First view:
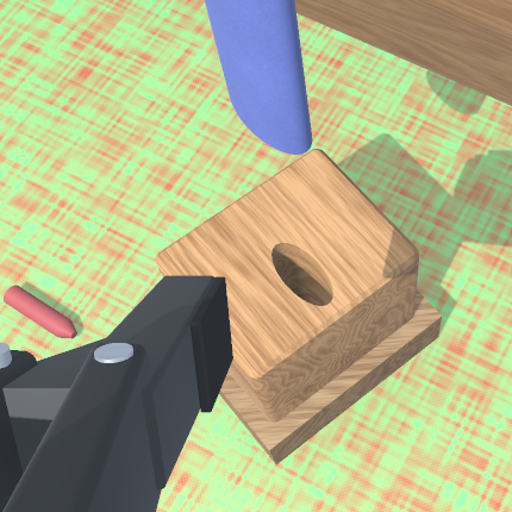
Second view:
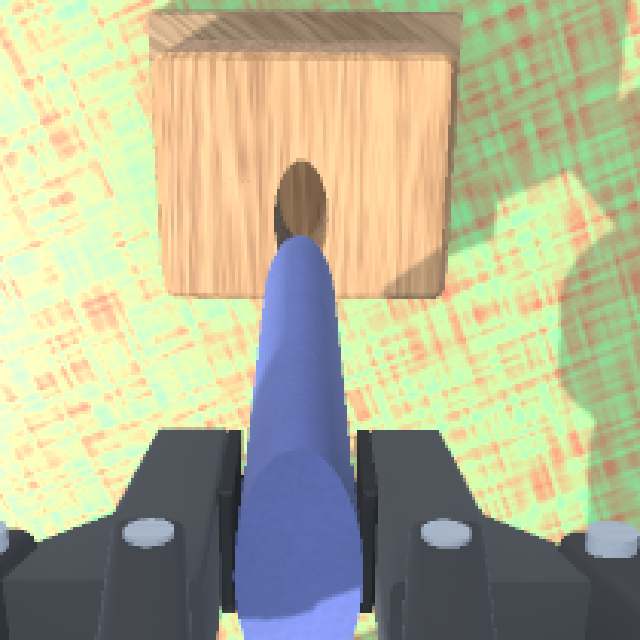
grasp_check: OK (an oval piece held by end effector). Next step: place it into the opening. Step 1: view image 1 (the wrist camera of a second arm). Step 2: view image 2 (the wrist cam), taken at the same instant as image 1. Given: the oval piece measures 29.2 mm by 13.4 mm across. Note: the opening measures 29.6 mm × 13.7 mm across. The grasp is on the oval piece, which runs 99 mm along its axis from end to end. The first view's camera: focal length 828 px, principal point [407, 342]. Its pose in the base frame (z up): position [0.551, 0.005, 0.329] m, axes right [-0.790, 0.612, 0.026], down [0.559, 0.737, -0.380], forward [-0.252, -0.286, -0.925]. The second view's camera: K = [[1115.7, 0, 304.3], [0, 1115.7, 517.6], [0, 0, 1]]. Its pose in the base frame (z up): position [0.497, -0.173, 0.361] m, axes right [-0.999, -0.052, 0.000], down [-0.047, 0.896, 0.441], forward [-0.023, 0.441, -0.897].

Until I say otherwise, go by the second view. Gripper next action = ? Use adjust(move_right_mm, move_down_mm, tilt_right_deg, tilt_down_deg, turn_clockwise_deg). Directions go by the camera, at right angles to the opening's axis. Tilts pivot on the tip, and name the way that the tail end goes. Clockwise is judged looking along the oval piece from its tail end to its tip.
adjust(0.1, 0.0, 0, 0, 0)
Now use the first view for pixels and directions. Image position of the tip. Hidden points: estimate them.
[270, 113]
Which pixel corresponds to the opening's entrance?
[302, 273]
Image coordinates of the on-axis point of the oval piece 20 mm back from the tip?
[258, 57]
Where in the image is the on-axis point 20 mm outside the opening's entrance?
[296, 245]
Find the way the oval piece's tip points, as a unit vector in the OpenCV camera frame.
[-0.03, 0.38, 0.92]
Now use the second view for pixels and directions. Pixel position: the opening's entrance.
[301, 220]
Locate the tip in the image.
[299, 315]
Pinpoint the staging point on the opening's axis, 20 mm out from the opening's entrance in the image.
[301, 237]
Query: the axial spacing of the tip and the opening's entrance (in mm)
86.6 mm
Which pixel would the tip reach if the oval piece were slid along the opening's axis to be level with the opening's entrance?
[301, 220]
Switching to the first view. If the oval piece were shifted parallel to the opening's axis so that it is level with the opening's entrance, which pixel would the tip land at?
[302, 274]
